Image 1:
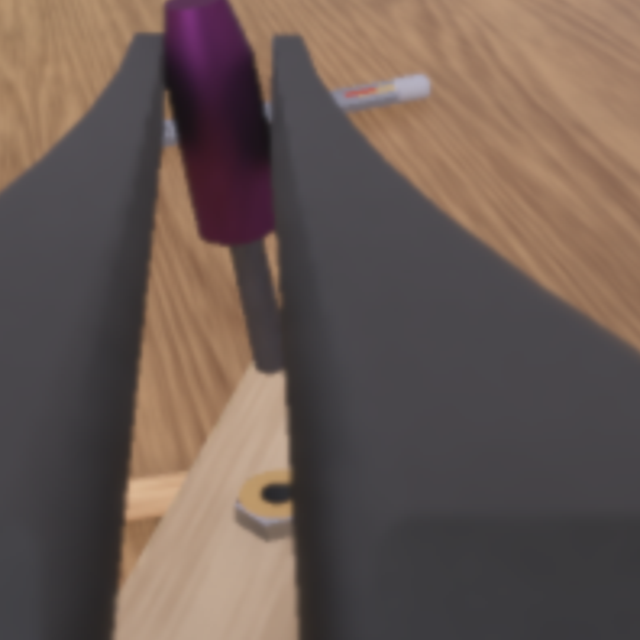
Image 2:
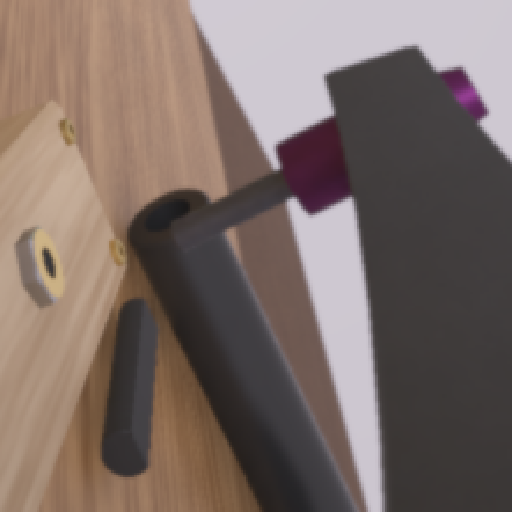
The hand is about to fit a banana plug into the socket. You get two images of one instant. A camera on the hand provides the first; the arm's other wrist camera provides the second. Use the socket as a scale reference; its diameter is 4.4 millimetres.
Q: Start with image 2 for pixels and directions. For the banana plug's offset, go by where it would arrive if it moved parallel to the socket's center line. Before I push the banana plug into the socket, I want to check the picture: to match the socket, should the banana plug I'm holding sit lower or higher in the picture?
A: higher
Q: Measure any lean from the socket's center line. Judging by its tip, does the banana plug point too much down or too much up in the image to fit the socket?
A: down
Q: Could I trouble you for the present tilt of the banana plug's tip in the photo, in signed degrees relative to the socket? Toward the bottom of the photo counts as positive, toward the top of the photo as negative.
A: +5.0°
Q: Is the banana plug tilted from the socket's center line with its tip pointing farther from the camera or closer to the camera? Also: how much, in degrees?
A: 6.0° farther
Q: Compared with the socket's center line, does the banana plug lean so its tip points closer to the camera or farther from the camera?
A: Farther
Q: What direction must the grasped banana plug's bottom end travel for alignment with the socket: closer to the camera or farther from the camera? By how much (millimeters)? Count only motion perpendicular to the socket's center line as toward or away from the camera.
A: 3 mm farther
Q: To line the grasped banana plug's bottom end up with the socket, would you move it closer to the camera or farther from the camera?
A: Farther
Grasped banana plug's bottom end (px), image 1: (273, 367)
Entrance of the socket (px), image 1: (278, 493)
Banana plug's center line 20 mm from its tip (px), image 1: (238, 206)
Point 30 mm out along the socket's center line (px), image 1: (263, 258)
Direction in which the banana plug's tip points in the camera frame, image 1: [0.18, 0.94, 0.28]
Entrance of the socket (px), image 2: (48, 262)
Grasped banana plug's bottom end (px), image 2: (175, 238)
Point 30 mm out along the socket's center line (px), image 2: (248, 186)
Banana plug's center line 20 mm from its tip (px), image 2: (307, 172)
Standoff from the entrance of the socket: 19 mm
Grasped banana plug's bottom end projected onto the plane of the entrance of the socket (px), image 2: (46, 286)
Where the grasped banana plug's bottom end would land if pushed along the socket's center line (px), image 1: (282, 517)
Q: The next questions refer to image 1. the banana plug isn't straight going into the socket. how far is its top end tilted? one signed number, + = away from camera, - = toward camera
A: -2.0°
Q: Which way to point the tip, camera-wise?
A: Toward the camera.
